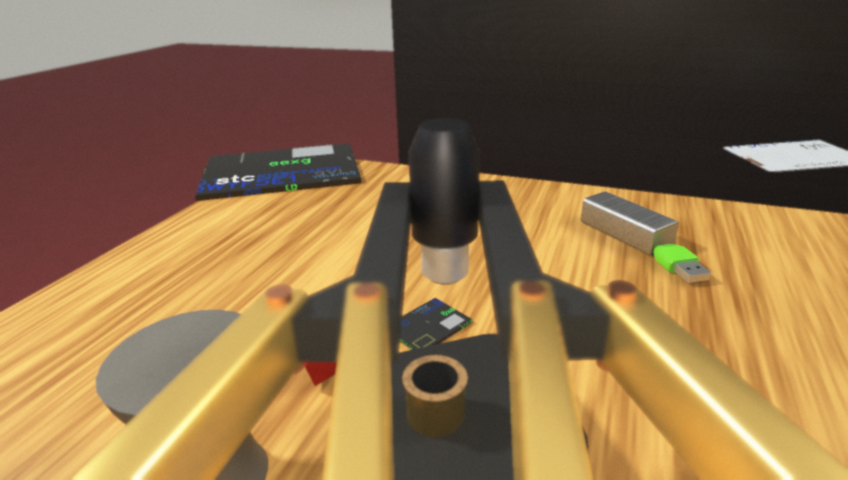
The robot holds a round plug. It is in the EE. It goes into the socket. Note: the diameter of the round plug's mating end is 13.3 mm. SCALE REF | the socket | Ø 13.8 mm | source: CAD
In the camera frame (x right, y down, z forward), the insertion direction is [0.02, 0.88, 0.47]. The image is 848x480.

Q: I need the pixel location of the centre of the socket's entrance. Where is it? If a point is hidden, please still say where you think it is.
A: [434, 377]
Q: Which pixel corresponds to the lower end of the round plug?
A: [445, 276]
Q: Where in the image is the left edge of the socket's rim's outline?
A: [411, 377]
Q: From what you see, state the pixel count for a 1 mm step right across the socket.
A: 3.4
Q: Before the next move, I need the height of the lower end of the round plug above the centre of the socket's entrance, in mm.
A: 29.1
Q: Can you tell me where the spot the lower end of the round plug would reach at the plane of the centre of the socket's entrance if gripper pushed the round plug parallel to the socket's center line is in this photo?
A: [445, 355]
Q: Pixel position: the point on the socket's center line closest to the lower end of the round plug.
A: [433, 295]
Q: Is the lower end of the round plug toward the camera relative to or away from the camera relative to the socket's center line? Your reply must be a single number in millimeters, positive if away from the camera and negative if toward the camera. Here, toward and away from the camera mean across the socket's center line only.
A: 9.4
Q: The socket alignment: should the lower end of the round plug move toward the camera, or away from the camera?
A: Toward
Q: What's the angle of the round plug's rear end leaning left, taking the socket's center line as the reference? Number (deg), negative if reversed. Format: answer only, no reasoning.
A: 0
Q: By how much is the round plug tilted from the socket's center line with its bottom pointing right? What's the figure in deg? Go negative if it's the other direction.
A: 0
